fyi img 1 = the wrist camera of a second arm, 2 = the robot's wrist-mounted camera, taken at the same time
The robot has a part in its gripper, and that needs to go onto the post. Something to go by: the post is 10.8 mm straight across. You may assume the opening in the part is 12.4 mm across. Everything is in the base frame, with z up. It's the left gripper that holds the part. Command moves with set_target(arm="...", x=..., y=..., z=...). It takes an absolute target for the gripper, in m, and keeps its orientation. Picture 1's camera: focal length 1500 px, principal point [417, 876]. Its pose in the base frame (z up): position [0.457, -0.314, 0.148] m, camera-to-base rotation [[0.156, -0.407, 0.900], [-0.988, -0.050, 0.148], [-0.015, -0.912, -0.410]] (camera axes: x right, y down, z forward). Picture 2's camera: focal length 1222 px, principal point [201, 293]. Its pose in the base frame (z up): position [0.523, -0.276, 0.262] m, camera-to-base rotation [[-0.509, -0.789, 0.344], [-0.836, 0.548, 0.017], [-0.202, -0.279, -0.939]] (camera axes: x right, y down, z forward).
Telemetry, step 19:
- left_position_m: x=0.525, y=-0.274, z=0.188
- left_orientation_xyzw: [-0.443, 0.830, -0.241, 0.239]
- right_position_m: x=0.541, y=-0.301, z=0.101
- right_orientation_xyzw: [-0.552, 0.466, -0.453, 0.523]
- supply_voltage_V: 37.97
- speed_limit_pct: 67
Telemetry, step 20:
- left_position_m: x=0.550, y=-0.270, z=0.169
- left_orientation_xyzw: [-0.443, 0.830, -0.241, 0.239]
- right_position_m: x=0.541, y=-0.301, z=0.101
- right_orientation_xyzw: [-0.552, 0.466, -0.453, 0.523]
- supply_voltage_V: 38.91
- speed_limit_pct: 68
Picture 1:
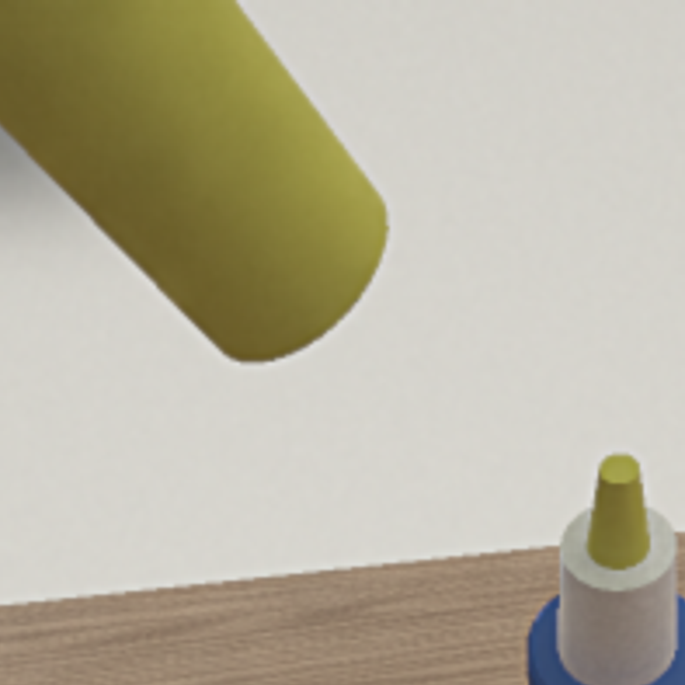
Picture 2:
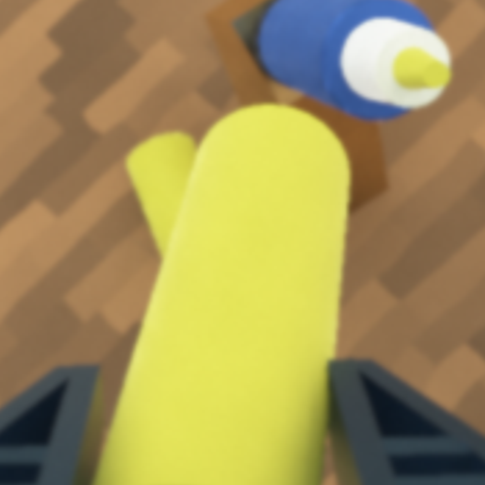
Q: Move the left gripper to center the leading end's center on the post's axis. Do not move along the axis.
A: set_target(arm="left", x=0.546, y=-0.294, z=0.166)

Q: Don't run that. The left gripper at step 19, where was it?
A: x=0.525, y=-0.274, z=0.188

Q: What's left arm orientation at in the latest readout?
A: [-0.443, 0.830, -0.241, 0.239]
